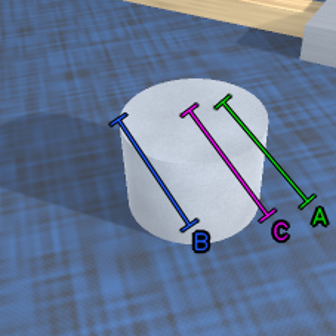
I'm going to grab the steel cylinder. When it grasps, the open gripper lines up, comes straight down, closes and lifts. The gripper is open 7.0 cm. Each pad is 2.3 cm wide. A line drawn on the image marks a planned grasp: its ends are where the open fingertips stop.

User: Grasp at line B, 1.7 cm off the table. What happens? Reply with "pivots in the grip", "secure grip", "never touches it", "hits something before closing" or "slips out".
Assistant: secure grip
